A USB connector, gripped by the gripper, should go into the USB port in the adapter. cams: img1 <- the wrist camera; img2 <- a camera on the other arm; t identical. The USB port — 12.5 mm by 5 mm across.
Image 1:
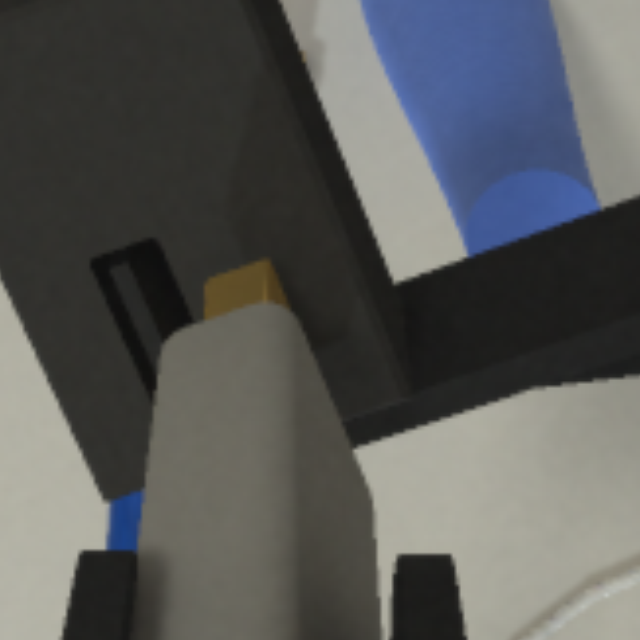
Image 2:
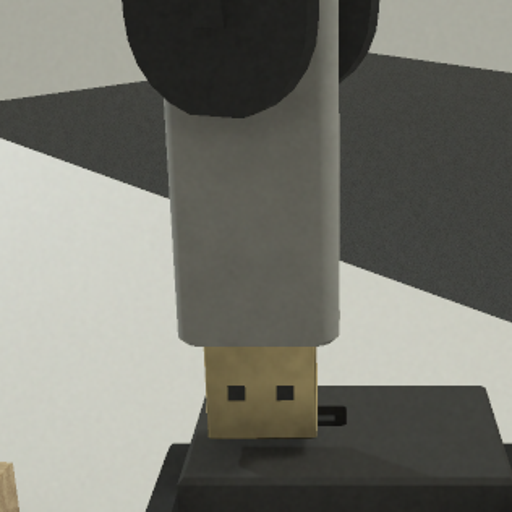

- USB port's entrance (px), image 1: (156, 326)
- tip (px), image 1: (269, 343)
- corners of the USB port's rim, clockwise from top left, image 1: (87, 259), (156, 235), (224, 391), (156, 414)
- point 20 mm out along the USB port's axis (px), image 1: (138, 471)
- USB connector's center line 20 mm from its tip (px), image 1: (266, 493)
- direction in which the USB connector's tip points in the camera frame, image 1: [-0.01, -0.33, 0.95]
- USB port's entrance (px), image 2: (294, 415)
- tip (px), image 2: (264, 429)
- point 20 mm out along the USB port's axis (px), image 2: (291, 257)
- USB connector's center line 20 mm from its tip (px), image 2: (258, 261)
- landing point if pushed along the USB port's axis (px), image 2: (264, 445)
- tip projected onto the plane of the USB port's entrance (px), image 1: (269, 330)
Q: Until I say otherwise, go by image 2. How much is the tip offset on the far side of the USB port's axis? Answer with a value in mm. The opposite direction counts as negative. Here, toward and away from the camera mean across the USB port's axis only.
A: -6.8
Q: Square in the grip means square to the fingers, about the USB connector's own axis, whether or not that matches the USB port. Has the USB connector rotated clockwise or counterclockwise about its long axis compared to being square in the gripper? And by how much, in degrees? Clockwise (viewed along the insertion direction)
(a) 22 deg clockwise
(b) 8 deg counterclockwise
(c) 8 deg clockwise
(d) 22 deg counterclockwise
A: d
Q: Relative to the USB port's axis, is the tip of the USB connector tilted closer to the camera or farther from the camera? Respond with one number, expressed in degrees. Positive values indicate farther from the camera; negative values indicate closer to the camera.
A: 0
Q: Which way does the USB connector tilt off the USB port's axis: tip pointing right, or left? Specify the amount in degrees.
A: 0 deg
